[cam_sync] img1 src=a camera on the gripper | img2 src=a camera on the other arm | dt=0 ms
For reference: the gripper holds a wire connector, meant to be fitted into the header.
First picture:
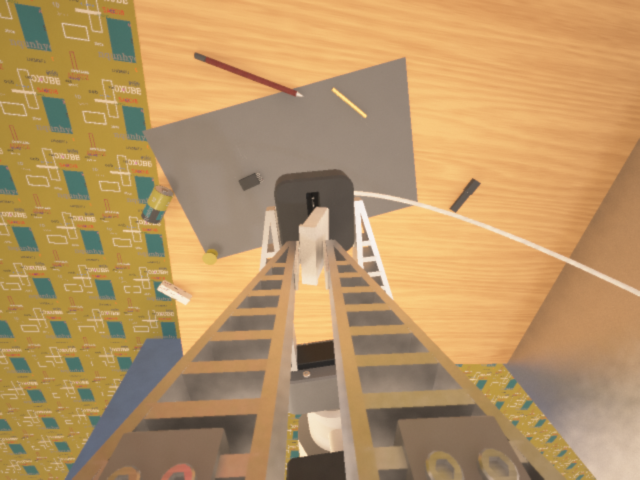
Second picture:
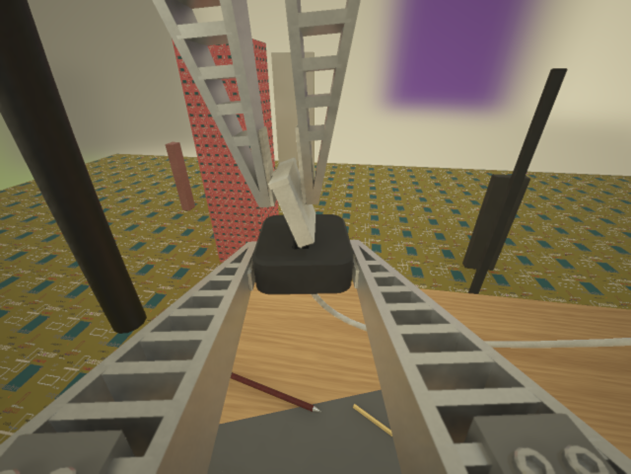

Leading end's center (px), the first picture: [322, 232]
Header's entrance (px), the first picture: [314, 217]
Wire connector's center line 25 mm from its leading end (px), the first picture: [309, 254]
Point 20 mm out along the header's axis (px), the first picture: [318, 232]
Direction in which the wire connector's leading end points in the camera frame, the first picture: [0.24, -0.43, 0.87]
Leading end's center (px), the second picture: [308, 228]
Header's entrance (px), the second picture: [301, 232]
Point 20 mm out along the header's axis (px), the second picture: [300, 192]
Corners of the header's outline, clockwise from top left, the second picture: [294, 219], [308, 219], [309, 248], [292, 249]
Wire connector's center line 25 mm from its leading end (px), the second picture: [285, 176]
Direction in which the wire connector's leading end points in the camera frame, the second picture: [0.34, 0.82, 0.46]
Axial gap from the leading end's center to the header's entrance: 5.5 mm
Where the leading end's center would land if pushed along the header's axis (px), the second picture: [308, 239]
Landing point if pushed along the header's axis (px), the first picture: [321, 228]
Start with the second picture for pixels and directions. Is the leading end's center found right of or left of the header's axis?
Right
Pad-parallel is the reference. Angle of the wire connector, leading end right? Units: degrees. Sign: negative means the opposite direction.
15.7
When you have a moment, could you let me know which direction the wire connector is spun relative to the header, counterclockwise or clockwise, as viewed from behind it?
Clockwise
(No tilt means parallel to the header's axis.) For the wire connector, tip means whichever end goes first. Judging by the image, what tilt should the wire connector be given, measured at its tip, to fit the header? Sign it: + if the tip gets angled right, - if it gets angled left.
-19.9°
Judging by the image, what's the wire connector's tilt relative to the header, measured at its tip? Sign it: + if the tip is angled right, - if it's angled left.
19.9°
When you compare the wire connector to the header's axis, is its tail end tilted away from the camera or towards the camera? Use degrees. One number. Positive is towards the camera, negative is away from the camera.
-1.4
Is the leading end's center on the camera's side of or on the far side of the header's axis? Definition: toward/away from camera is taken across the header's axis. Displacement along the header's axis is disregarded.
Camera's side
